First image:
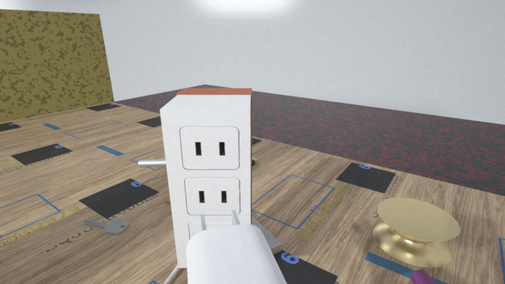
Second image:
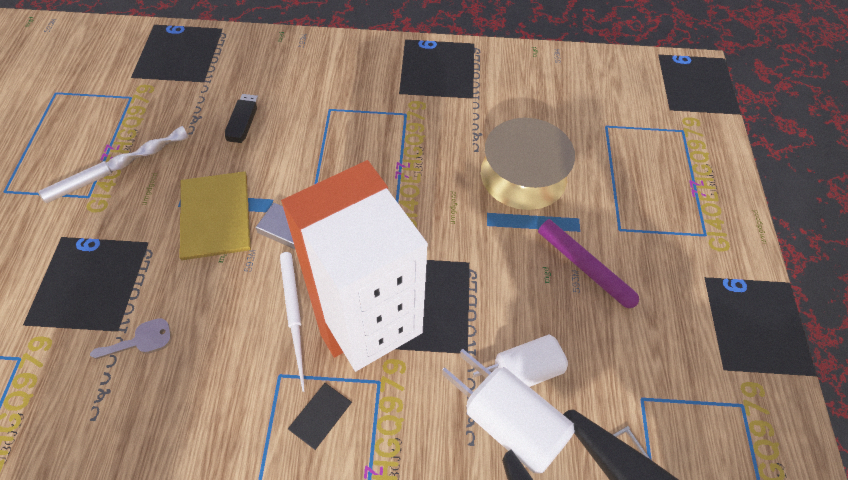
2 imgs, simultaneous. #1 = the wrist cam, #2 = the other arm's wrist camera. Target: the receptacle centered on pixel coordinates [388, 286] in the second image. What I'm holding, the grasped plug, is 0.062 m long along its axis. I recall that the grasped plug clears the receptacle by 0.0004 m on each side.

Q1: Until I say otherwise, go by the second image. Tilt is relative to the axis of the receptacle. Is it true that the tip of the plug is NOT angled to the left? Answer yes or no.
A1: no
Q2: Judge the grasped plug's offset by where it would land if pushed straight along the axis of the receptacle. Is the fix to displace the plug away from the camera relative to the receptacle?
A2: No
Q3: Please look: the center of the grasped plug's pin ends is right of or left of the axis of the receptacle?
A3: Right
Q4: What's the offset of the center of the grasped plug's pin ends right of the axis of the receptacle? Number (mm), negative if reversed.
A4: 5
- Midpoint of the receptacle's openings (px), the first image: (210, 148)
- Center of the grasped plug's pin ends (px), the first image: (218, 218)
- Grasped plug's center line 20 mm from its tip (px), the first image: (226, 249)
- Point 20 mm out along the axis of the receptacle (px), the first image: (204, 164)
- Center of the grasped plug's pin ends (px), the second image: (452, 361)
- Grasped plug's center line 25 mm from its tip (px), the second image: (493, 396)
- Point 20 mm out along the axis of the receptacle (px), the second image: (410, 319)
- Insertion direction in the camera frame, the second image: [-0.54, -0.72, 0.43]
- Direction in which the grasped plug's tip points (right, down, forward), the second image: [-0.73, -0.56, 0.40]
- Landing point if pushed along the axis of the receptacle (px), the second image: (403, 290)
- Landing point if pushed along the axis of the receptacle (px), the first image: (227, 170)
